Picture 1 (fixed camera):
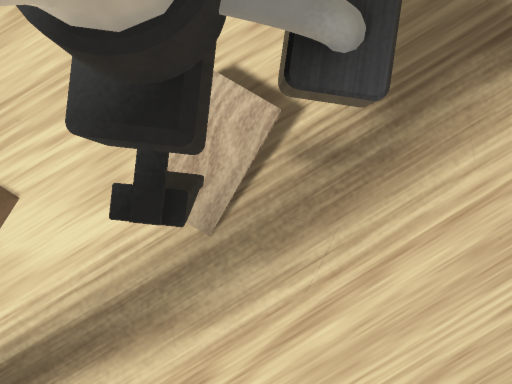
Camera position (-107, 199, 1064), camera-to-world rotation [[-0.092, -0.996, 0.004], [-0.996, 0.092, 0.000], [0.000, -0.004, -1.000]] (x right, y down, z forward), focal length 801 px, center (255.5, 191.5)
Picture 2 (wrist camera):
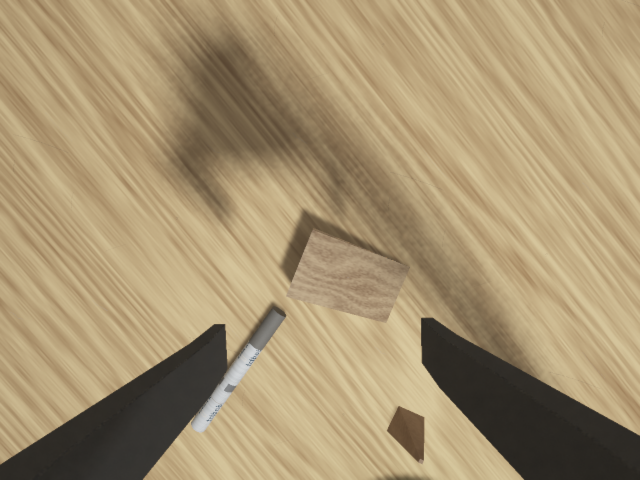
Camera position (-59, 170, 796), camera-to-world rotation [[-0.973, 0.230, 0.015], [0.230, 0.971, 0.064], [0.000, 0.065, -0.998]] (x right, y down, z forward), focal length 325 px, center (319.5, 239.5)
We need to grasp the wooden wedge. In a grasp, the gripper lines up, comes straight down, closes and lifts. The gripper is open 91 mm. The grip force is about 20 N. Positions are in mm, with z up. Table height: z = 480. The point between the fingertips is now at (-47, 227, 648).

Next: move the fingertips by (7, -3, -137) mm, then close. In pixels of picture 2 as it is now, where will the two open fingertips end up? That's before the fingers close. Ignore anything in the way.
(262, 284) and (364, 280)

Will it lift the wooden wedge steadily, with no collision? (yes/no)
no
